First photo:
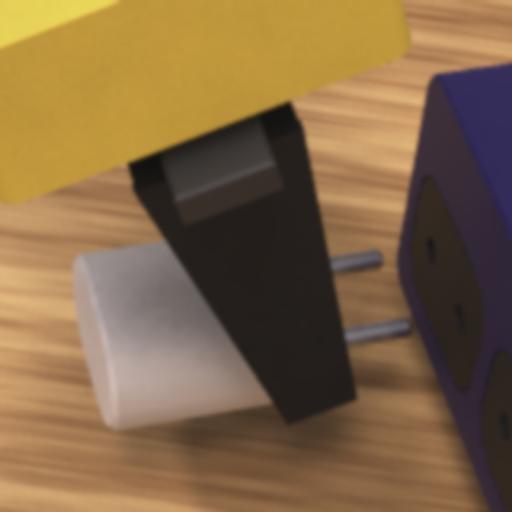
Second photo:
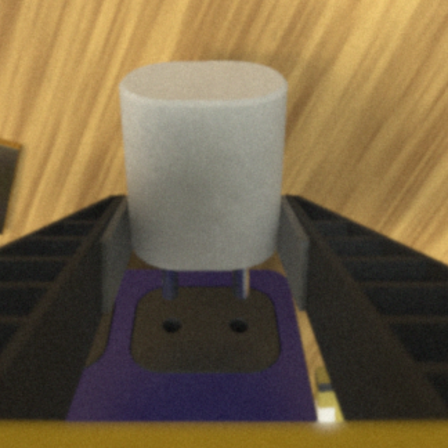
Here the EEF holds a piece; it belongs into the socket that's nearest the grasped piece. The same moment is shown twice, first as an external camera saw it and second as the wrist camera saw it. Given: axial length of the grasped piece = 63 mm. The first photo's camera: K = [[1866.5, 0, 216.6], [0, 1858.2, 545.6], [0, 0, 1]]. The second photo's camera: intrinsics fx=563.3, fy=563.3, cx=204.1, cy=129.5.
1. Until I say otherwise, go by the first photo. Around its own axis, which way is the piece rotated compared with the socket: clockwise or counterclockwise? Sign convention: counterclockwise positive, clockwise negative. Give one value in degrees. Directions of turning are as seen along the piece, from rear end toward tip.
0
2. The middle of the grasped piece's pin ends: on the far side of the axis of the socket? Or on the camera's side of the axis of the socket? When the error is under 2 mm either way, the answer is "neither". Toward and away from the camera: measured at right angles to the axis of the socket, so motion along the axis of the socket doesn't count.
neither
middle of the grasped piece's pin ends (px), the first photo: [394, 292]
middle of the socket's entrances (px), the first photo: [445, 284]
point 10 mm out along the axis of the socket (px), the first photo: [398, 292]
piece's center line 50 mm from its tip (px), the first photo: [157, 332]
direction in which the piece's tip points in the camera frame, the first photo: [0.97, -0.18, 0.18]
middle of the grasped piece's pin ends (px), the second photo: [205, 295]
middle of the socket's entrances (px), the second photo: [205, 325]
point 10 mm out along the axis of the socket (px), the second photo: [205, 297]
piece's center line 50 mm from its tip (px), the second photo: [203, 132]
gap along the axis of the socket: 1.09 cm
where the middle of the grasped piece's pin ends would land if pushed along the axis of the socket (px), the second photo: [205, 325]
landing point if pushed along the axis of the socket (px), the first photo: [445, 284]
